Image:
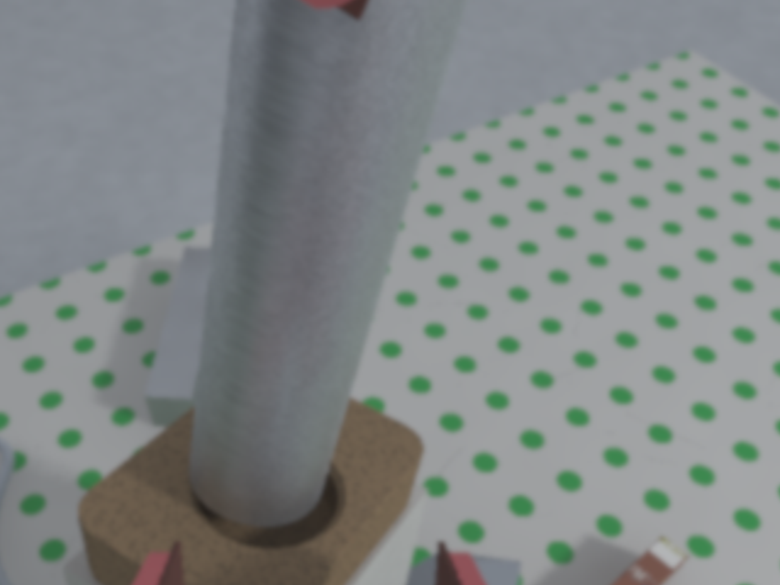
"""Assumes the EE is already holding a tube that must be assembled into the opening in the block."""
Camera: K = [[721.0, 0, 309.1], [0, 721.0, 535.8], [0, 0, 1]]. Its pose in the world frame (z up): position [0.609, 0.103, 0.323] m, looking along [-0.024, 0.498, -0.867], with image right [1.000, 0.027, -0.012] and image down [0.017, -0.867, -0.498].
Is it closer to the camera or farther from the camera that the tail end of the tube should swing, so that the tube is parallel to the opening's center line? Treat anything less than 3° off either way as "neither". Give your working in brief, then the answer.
If it were straight, the tube would be seen about 44° from end-on
It's seen about 46° from end-on
Its tail end leans 46 - 44 = 2° farther from the camera, so its leading end points closer to the camera
=> neither
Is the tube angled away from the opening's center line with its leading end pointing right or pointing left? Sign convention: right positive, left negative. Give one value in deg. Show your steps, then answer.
Leading end at (256,476)
50 mm back along its center line: (286,322)
If it were straight, that would be at (265,322)
The difference has a component of 20.9 px right
At about 4.39 px/mm, that's 20.9 / 4.39 = 4.8 mm
Its tail end leans asin(4.8 / 50) = 6° that way, so its leading end points left
=> -6
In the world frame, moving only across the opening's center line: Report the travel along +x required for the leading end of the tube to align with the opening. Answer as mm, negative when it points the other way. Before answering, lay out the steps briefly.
Move right ≈ 3.7 mm, along [0.99, 0.00, -0.11]
Move farther from the camera ≈ -2.5 mm, along [-0.02, 0.99, -0.17]
x: 3.7 × 0.99 + -2.5 × -0.02 = 3.7 mm
=> 3.7
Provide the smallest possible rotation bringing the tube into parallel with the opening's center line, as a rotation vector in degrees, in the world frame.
[2, -5, 1]
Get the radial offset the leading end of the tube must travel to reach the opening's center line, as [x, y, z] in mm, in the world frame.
[3.8, -2.4, 0.0]
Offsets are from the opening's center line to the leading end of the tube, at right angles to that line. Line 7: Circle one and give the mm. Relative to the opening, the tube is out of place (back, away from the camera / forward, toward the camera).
Back, away from the camera, 2.5 mm
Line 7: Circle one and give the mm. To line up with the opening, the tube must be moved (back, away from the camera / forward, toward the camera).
Forward, toward the camera, 2.5 mm
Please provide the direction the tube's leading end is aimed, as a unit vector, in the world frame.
[-0.20, -0.20, -0.96]
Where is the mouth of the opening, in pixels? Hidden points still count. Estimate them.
(269,488)
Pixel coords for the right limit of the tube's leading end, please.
(321,485)
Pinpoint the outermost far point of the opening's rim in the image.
(272,439)
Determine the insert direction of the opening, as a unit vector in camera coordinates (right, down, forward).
[-0.10, 0.63, 0.77]
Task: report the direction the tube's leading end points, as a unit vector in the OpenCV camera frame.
[-0.19, 0.64, 0.74]
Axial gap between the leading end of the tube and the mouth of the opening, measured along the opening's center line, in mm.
2.0 mm
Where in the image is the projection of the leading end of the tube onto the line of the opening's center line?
(269,483)
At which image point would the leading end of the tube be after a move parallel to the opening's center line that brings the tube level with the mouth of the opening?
(256,480)
